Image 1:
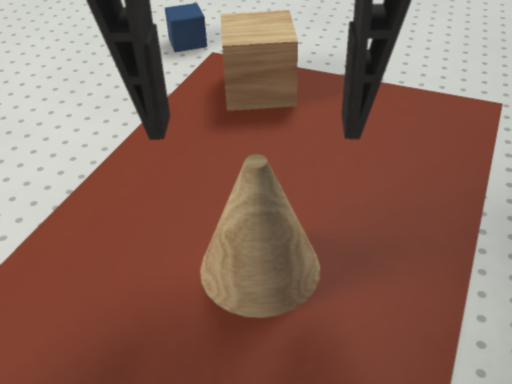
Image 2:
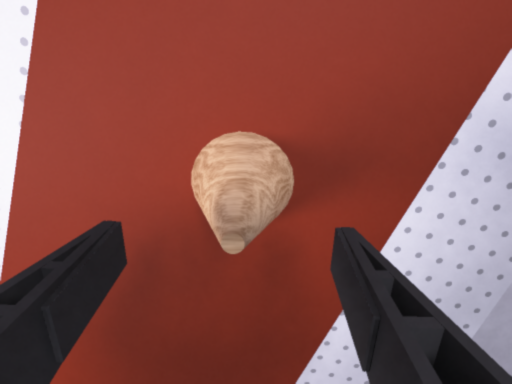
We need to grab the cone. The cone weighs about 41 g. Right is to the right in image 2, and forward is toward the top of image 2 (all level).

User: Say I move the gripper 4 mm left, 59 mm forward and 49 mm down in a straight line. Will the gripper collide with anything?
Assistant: No.
